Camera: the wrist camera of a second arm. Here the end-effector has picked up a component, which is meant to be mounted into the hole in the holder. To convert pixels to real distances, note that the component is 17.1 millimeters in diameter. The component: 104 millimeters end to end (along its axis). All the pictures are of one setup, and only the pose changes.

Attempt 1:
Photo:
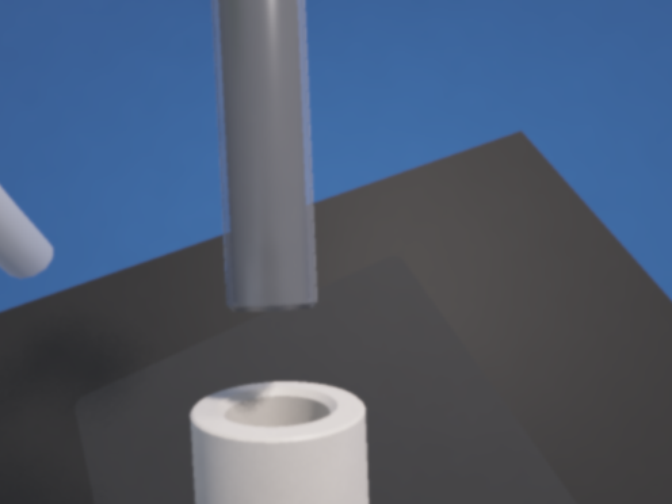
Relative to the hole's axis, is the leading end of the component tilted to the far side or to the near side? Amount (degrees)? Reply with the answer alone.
0.0°
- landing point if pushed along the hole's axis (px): (276, 404)

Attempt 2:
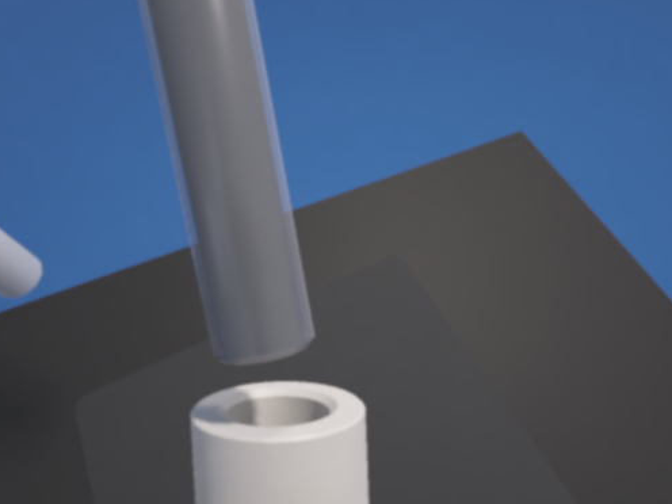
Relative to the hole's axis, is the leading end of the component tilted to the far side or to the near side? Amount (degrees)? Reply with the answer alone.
far side, 3.9°
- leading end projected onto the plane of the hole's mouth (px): (268, 421)

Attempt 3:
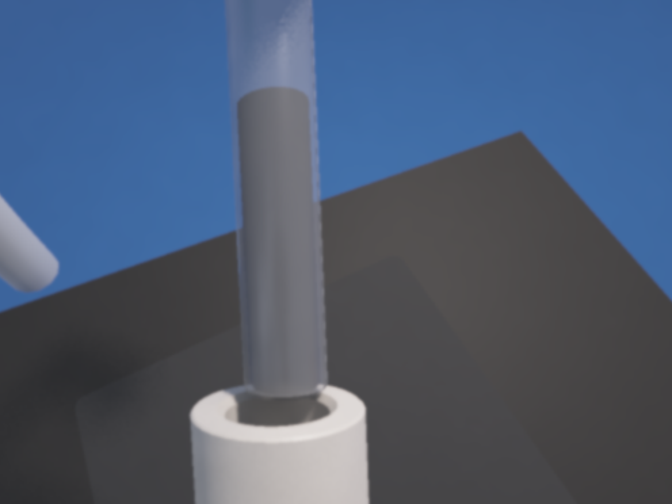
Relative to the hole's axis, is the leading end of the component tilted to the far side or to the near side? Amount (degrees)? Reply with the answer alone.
0.0°
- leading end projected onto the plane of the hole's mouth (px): (286, 394)
